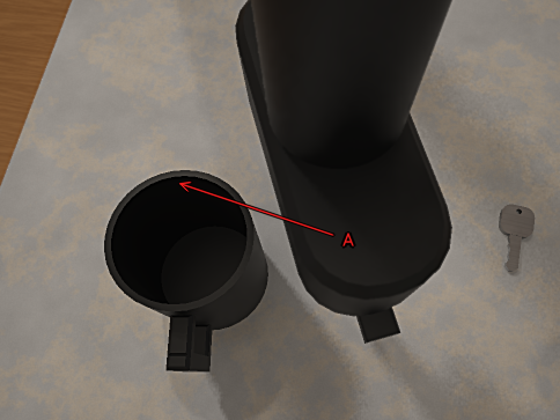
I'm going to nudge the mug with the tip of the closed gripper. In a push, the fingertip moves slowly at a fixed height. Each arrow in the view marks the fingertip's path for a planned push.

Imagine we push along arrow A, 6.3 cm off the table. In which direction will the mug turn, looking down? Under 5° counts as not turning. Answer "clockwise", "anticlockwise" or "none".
anticlockwise

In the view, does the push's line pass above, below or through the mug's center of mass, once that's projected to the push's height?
Above it

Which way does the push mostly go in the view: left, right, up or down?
left
